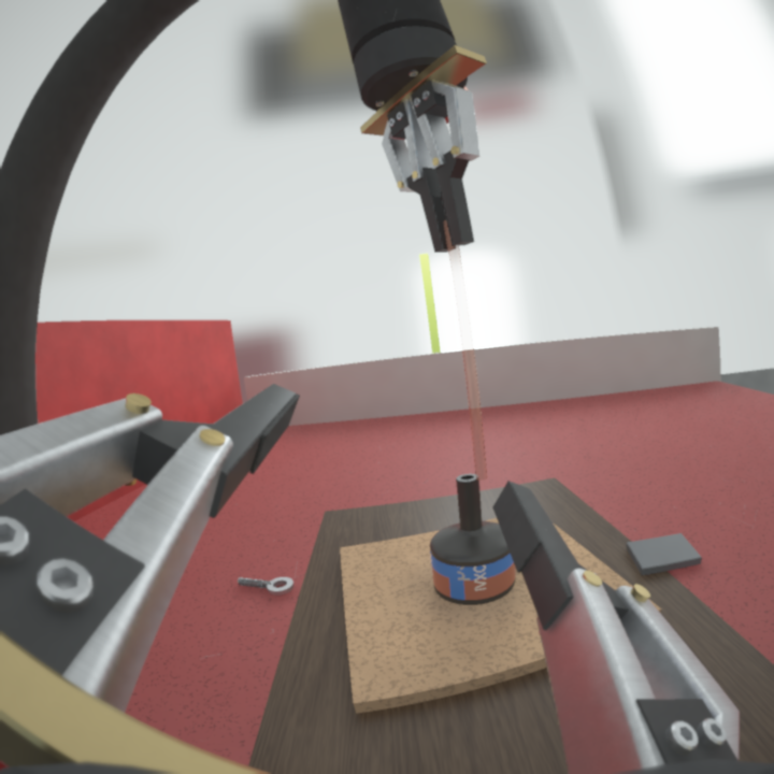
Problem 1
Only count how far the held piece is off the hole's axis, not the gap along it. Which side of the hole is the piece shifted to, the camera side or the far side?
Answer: The camera side, 4 mm.
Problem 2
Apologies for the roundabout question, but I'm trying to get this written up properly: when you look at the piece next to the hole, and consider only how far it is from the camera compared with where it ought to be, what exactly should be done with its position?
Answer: Move it farther from the camera
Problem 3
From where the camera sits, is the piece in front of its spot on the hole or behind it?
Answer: in front
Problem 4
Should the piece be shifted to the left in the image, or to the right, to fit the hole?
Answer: It should be shifted to the left.
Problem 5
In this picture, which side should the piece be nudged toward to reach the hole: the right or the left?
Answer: It should be nudged toward the left.
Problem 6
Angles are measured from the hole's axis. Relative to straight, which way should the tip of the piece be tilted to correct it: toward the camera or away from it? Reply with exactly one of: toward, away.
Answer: away
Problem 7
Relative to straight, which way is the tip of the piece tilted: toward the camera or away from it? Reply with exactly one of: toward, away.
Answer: toward
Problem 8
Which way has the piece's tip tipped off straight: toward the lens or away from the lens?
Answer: Toward the lens, by 2.1°.
